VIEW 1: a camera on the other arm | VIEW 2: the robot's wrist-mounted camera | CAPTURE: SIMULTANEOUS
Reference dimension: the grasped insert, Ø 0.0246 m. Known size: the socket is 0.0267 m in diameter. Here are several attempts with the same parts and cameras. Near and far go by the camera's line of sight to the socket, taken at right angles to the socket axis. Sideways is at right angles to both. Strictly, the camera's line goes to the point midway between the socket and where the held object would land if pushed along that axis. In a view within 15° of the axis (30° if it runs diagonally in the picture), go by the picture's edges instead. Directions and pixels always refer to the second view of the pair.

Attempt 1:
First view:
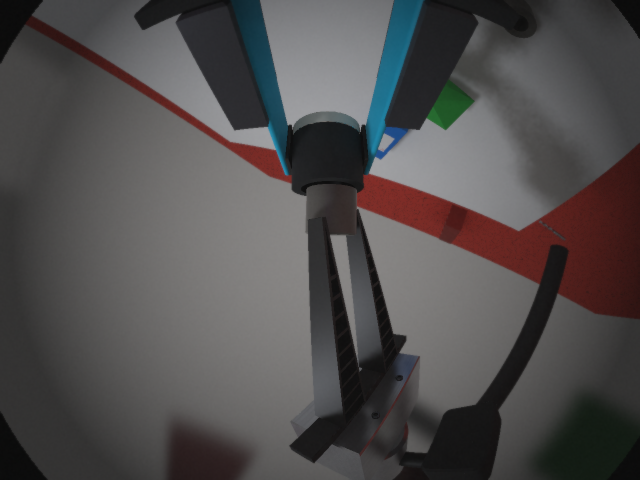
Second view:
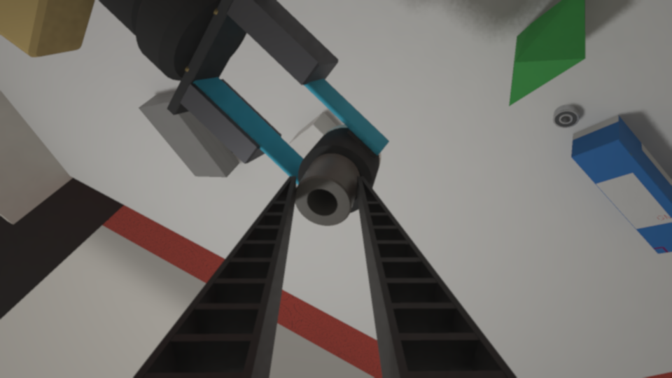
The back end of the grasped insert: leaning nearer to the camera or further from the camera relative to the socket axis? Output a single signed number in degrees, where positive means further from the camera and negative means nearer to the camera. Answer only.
3
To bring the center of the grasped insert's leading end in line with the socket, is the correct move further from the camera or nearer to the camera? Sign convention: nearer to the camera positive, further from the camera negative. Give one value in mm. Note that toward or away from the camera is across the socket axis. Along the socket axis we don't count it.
-2.3
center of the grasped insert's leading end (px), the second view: (333, 177)
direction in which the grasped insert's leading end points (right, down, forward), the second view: [0.22, -0.49, 0.84]

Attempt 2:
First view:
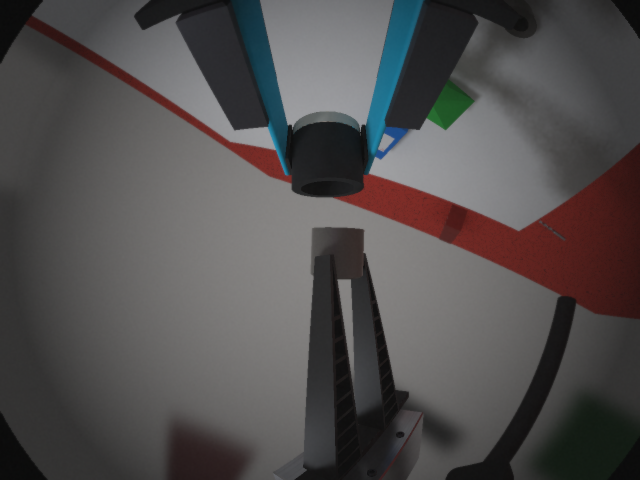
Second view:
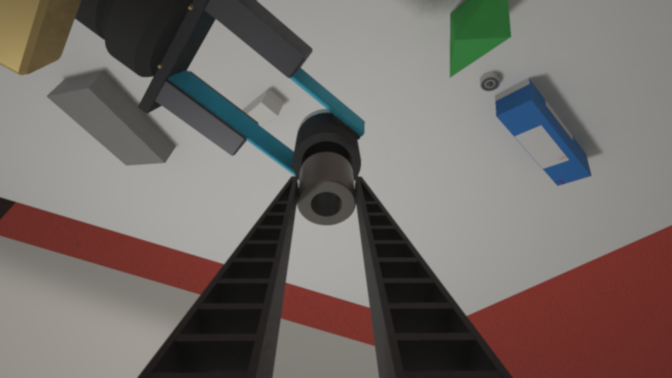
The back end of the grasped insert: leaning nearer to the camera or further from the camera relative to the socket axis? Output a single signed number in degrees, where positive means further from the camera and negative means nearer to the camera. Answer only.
4
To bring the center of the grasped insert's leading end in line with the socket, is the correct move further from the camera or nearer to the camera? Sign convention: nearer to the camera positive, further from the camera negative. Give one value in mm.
-5.7
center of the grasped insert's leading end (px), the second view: (326, 174)
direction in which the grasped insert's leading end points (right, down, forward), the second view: [-0.01, -0.58, 0.81]

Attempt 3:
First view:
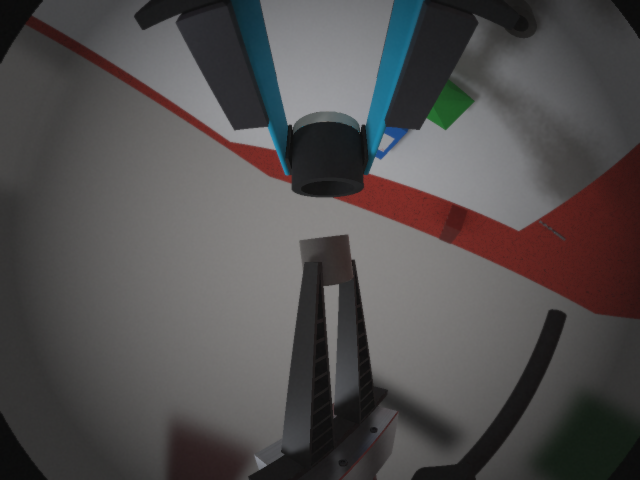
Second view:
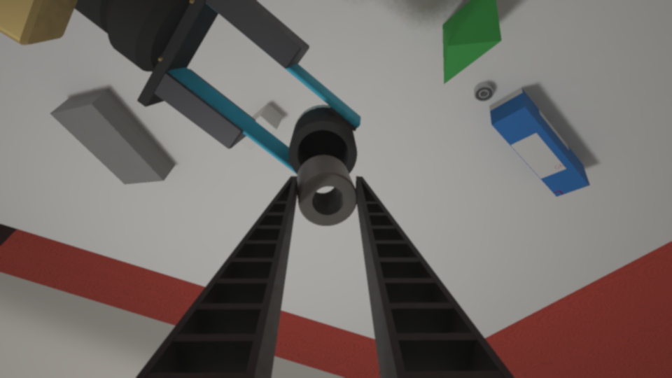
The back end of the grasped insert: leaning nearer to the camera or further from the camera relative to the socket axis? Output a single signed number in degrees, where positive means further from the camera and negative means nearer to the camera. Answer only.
-3
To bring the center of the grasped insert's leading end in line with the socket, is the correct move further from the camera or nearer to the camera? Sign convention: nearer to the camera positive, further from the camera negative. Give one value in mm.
3.3
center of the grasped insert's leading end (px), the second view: (322, 180)
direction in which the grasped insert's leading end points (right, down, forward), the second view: [-0.12, -0.41, 0.91]

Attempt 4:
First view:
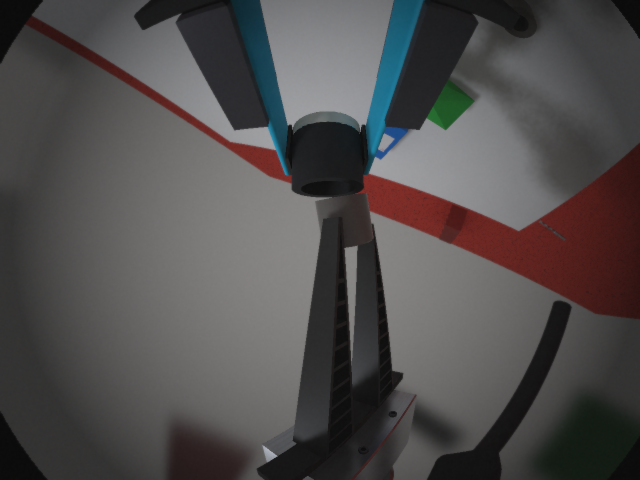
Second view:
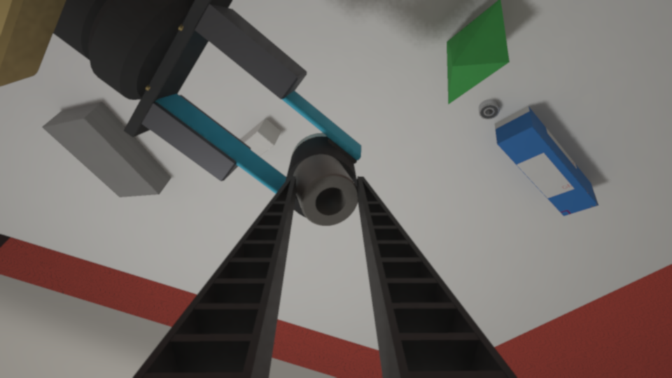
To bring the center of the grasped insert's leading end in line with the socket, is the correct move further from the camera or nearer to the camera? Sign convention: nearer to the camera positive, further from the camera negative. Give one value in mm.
-8.3
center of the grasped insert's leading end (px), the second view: (318, 179)
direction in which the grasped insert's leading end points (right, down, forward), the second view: [-0.26, -0.44, 0.86]
